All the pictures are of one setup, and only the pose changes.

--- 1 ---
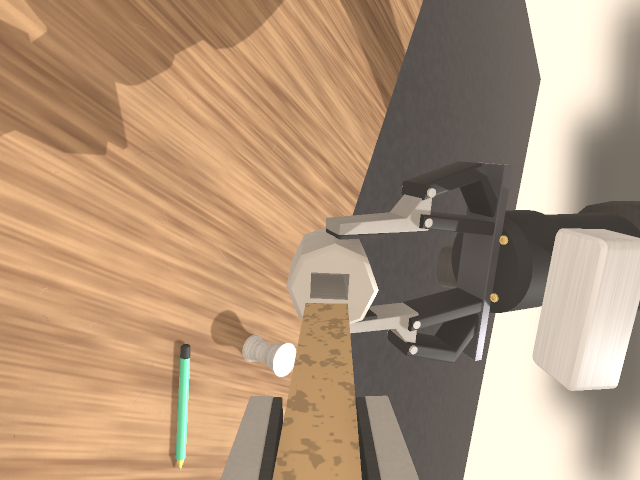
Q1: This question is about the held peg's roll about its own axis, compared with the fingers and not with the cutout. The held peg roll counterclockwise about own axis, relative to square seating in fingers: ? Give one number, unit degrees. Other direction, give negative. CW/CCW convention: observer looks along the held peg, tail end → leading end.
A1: 0.0
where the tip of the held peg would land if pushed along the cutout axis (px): (325, 289)

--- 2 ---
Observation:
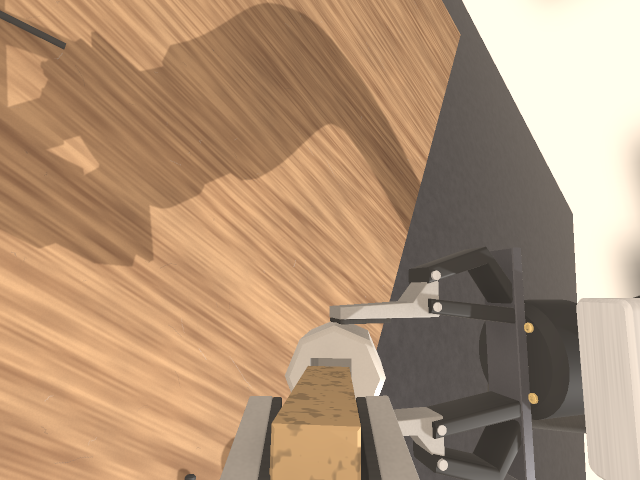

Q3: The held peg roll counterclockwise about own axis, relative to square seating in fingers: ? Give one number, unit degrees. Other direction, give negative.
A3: -1.4
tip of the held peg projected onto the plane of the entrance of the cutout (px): (330, 374)

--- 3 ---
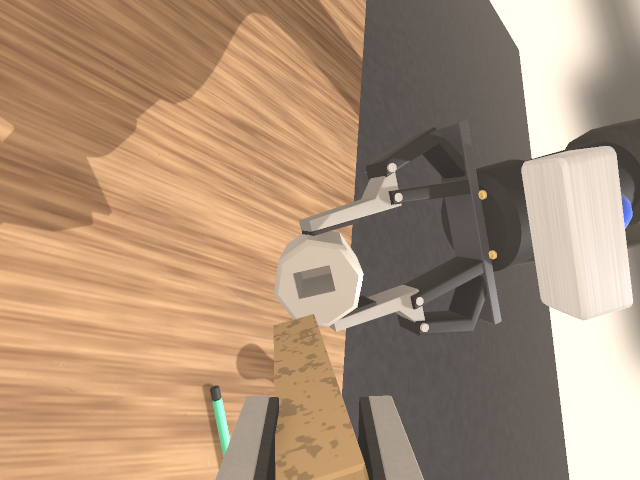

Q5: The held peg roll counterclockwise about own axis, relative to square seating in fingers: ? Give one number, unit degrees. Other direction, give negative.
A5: 14.3
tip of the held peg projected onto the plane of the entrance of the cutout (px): (301, 306)

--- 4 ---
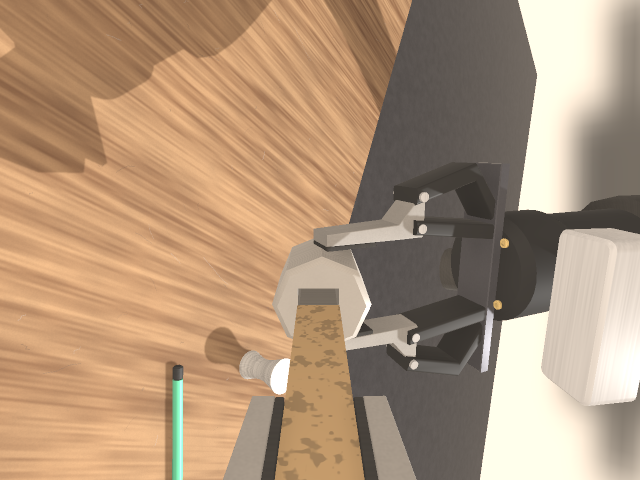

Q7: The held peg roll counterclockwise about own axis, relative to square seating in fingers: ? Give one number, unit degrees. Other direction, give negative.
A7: 0.0
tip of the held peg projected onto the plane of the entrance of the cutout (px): (318, 302)

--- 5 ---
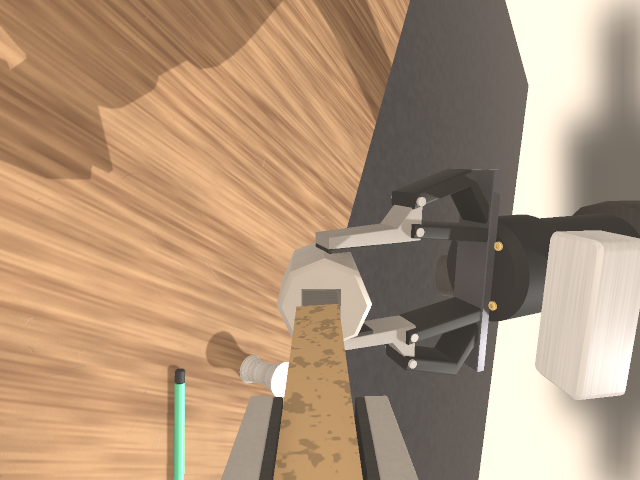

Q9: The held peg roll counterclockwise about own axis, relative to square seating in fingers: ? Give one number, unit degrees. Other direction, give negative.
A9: 3.8
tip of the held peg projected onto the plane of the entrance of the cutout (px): (317, 298)

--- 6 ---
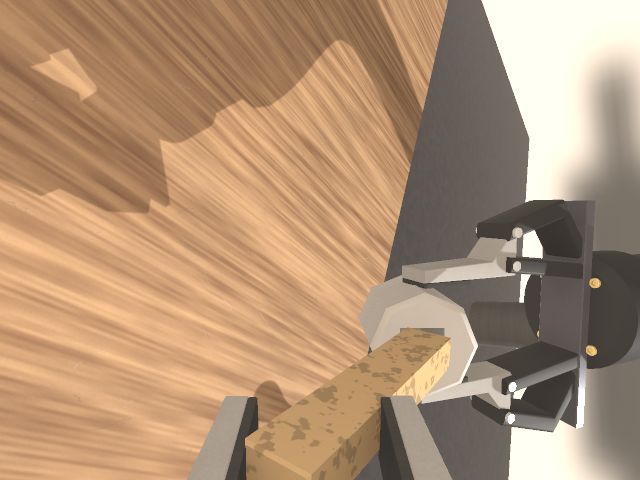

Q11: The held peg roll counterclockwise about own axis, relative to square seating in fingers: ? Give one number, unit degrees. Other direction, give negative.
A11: -3.0
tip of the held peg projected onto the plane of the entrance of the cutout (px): (420, 337)

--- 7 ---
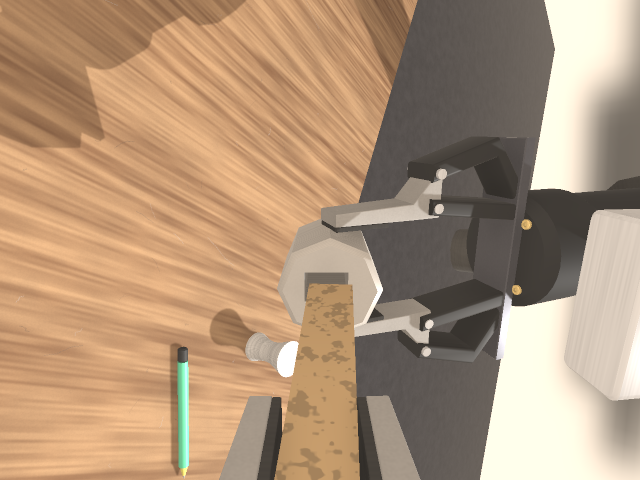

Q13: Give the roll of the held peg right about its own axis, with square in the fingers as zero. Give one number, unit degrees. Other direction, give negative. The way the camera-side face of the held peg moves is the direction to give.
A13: -0.3
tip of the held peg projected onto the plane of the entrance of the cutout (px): (330, 288)

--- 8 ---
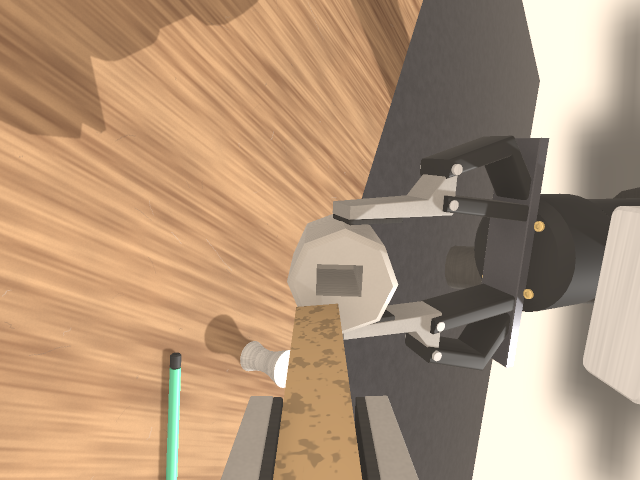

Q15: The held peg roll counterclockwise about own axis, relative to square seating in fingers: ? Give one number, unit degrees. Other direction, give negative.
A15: 4.8
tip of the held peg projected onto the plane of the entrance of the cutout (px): (318, 317)
